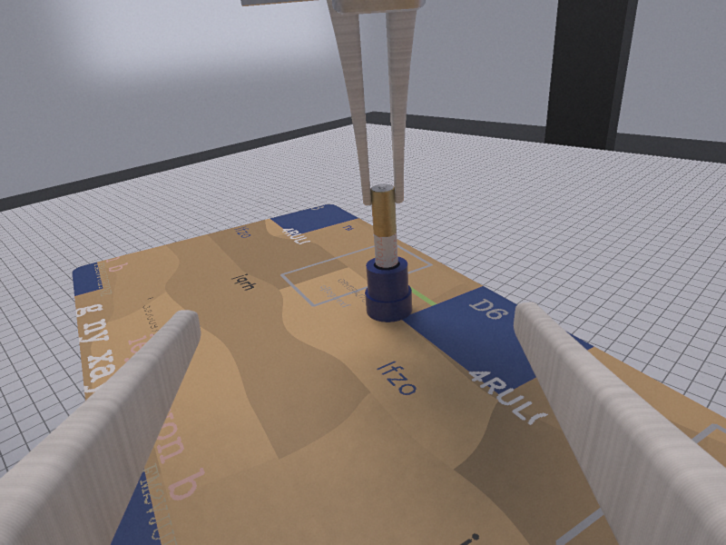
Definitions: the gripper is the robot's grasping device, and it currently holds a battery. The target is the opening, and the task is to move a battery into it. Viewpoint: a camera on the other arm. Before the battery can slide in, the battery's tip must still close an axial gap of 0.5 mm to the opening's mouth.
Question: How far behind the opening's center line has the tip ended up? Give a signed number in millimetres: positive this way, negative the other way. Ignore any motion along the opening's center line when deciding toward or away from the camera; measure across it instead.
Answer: 2
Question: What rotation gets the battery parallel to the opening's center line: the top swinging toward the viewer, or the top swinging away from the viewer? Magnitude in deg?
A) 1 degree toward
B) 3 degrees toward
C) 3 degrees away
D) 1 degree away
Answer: C
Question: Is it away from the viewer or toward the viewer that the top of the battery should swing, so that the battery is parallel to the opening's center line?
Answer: Away
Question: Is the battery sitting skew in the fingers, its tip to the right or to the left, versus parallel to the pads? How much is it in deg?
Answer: 0 degrees
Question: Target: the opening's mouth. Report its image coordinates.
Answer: (386, 264)
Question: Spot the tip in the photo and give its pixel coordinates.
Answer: (386, 262)
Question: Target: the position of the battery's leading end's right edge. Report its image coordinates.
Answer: (397, 261)
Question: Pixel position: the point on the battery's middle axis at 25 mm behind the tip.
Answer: (384, 226)
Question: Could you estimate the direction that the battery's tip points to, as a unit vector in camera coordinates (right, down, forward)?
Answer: [0.07, 0.87, 0.50]
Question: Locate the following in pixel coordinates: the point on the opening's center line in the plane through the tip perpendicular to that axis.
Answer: (386, 263)
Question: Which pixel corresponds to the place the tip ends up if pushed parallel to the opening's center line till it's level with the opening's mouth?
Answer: (386, 263)
